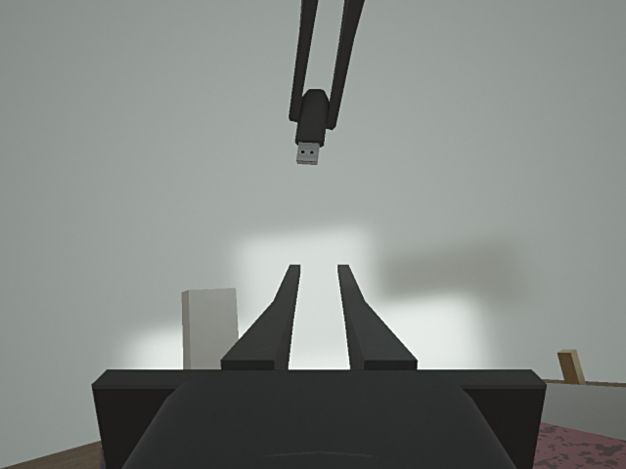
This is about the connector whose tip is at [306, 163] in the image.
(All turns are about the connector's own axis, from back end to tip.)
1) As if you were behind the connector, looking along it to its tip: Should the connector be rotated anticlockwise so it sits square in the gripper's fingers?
yes
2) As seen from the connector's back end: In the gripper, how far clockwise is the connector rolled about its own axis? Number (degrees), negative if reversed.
19
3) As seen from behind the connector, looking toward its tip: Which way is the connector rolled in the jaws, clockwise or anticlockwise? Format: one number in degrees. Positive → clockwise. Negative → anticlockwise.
19
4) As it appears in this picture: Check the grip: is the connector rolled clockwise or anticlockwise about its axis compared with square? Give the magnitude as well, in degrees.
anticlockwise, 19 degrees
